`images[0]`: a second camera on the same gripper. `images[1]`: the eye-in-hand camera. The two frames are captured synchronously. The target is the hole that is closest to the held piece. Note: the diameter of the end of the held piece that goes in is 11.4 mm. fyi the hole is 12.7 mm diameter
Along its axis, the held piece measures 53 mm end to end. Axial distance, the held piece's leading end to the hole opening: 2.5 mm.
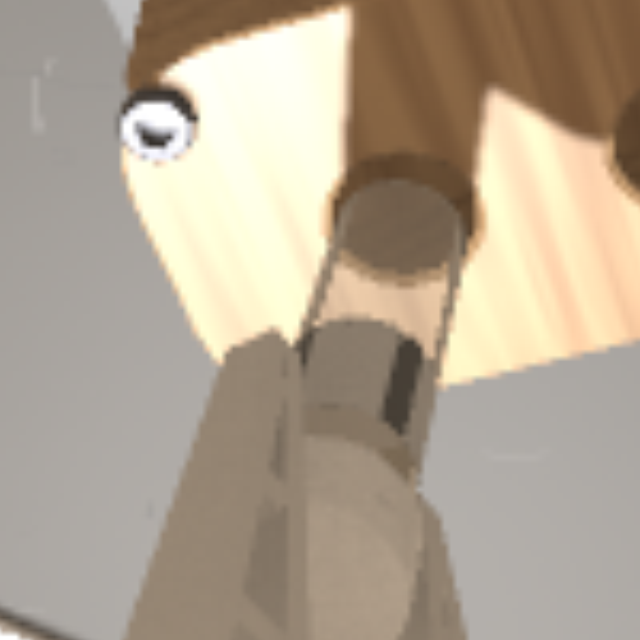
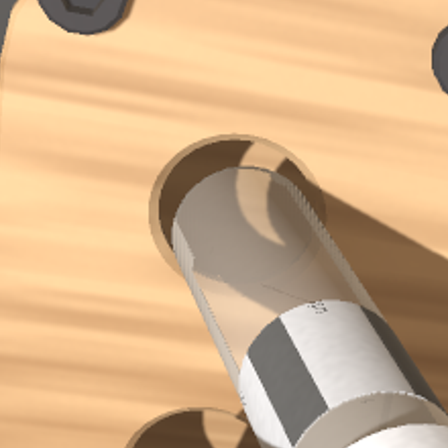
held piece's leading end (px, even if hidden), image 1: (401, 236)
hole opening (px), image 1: (404, 220)
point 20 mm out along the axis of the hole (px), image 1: (400, 364)
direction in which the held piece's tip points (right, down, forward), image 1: [0.15, -0.47, 0.87]
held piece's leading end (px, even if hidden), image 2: (241, 229)
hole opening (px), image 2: (238, 217)
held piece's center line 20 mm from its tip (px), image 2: (302, 339)
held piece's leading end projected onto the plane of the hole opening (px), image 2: (240, 216)
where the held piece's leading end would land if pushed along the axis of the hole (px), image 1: (402, 219)
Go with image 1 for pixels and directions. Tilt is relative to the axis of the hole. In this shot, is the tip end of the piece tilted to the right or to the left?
It's tilted to the right.
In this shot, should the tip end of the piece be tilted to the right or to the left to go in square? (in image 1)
It should be tilted to the left.
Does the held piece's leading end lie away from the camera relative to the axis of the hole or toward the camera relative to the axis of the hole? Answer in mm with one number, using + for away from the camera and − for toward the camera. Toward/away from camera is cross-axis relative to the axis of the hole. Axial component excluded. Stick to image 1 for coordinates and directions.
0
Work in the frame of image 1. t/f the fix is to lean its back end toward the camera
false
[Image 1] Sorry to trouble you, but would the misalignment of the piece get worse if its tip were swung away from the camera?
Yes
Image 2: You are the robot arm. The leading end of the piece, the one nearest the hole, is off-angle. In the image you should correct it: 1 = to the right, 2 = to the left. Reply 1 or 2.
1
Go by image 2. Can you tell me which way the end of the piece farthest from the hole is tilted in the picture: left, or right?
Right
